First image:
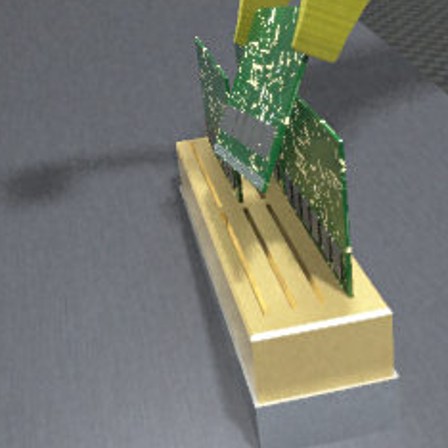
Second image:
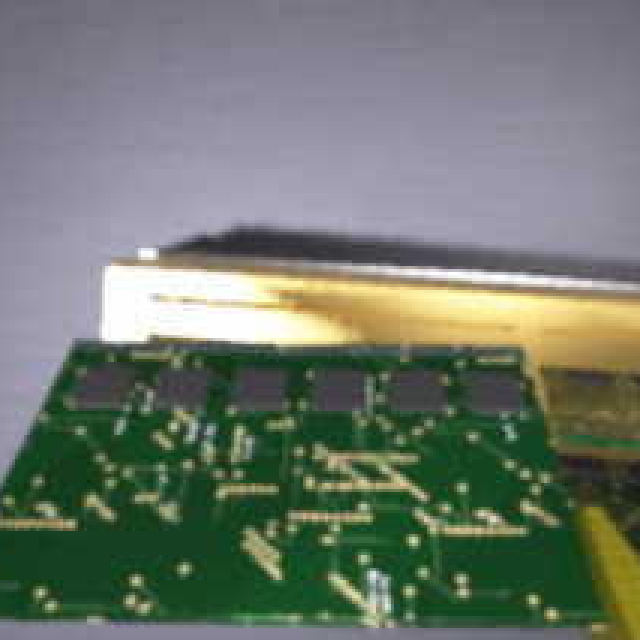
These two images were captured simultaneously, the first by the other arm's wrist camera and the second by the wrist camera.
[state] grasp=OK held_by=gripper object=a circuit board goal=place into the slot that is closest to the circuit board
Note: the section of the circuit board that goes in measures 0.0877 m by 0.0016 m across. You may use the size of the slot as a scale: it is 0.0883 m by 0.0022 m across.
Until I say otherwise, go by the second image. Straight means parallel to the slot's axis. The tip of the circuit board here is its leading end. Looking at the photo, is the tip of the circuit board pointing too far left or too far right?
It's pointing too far left.
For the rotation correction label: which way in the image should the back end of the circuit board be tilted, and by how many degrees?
Left, 8.2°
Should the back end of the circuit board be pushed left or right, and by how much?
Left, 8.2°
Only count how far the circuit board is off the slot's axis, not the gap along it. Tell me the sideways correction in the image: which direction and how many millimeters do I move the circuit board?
Left, 1.6 mm
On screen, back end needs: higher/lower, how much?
Higher, 26.3°
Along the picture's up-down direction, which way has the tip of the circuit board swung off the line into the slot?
Upward
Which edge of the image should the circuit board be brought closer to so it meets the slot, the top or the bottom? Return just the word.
top
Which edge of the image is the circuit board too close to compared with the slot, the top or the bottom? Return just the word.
bottom
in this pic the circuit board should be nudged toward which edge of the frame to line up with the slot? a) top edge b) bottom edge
a
